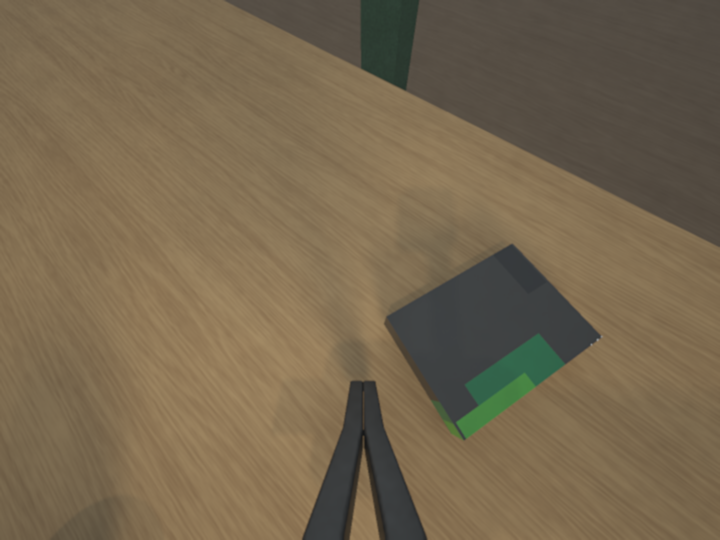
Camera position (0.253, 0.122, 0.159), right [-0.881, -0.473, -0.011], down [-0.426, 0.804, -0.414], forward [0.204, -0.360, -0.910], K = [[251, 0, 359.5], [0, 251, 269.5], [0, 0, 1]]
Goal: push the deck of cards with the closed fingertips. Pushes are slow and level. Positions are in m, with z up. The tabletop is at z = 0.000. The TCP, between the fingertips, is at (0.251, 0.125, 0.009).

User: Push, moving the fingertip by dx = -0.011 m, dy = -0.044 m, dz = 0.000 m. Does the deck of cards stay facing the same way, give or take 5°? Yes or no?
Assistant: No

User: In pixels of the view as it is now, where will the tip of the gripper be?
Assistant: (414, 328)

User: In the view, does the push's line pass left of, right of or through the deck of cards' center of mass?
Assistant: Left of it

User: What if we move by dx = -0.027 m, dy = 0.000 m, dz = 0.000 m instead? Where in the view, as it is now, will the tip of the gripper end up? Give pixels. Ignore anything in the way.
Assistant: (409, 418)

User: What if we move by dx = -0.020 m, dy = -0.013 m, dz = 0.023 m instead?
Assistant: (414, 388)

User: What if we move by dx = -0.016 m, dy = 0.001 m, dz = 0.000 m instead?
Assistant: (389, 409)

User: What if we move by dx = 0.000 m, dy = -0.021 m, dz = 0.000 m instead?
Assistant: (380, 355)
